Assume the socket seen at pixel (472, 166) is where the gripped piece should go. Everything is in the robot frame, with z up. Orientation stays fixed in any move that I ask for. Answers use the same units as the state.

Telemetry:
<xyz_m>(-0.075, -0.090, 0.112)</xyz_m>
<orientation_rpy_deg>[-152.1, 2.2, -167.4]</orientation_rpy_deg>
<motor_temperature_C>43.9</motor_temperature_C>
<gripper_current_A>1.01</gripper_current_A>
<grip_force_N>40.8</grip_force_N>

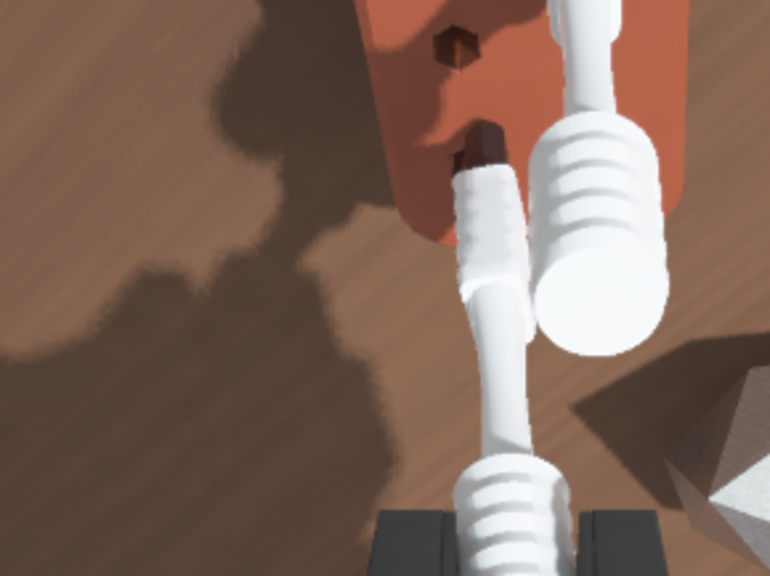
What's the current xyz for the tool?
(-0.075, -0.090, 0.112)
